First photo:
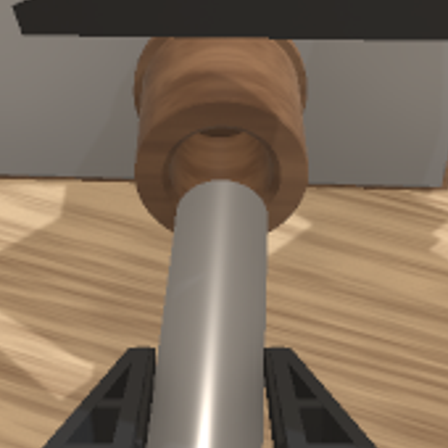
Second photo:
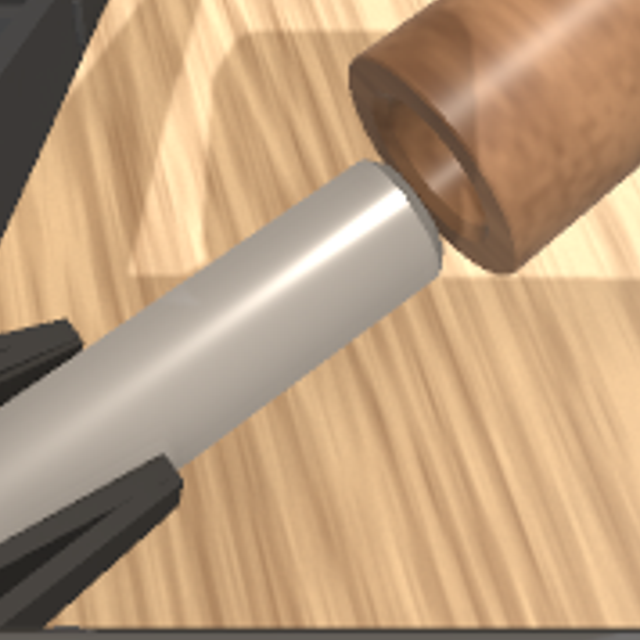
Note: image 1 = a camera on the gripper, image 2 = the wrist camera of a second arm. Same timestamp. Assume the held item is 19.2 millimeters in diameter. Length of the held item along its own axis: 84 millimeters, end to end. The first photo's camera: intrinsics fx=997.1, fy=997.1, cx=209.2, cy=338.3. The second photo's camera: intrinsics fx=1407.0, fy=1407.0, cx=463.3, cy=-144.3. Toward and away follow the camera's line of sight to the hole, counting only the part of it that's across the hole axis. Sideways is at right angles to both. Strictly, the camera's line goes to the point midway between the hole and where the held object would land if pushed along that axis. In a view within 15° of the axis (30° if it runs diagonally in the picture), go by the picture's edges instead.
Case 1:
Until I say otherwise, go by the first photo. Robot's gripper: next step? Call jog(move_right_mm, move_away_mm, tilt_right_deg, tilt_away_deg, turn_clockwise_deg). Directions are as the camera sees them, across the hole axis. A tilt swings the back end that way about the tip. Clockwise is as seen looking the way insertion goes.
jog(-0.1, -6.1, 3, 0, 0)
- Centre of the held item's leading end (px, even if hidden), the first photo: (222, 212)
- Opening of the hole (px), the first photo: (221, 177)
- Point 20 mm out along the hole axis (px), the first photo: (222, 236)
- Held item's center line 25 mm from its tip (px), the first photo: (216, 291)
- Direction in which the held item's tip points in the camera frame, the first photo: [0.06, -0.69, 0.72]
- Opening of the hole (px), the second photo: (428, 167)
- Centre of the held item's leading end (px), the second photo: (410, 209)
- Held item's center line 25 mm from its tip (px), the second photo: (259, 318)
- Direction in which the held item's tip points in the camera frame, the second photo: [0.79, -0.48, 0.39]
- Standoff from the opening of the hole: 4.1 mm
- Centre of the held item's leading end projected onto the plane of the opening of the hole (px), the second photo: (432, 192)
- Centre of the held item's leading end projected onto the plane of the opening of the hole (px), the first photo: (222, 201)

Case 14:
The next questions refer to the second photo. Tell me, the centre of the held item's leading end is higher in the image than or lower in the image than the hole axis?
Lower

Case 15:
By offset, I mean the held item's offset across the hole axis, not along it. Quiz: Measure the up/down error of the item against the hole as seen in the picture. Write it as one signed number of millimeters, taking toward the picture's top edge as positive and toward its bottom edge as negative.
-3.0 mm
